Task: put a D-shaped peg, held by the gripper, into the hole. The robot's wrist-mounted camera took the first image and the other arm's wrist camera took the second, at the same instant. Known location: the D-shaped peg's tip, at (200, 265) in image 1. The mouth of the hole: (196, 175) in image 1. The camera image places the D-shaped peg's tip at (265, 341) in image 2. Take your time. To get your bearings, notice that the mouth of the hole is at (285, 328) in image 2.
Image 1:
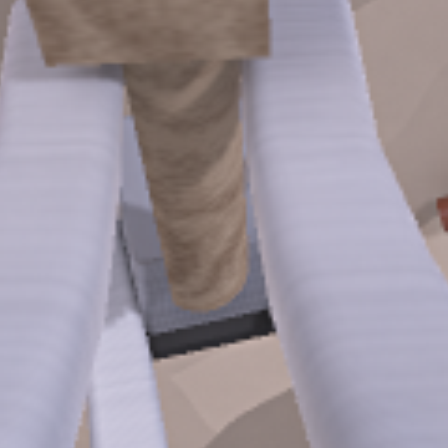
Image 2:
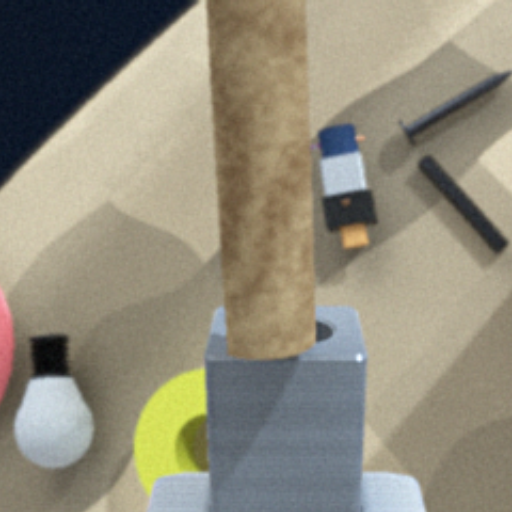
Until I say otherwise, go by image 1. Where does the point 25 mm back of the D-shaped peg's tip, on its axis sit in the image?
(186, 172)

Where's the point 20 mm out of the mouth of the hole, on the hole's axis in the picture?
(193, 92)

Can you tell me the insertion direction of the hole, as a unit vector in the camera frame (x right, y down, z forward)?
[0.01, 0.45, 0.89]

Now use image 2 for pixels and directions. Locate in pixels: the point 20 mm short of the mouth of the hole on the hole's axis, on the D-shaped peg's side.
(285, 131)

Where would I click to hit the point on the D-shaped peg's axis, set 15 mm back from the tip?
(257, 177)

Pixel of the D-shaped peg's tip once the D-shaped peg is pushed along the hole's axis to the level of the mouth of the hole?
(265, 363)

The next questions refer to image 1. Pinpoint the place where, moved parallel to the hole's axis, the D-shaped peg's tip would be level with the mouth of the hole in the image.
(200, 271)

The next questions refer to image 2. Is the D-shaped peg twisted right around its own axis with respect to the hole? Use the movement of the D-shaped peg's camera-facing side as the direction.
No

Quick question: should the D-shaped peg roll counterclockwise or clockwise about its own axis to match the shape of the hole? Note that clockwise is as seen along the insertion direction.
Counterclockwise

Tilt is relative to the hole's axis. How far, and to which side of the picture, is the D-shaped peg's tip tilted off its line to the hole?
2° to the right

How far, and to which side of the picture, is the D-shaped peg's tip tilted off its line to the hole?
2° to the right

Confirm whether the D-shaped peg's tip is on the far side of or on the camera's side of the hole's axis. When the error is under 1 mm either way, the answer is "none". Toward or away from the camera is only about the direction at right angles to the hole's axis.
Camera's side

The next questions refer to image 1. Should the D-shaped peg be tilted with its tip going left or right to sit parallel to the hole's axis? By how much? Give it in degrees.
2° left

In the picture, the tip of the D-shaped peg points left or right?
right
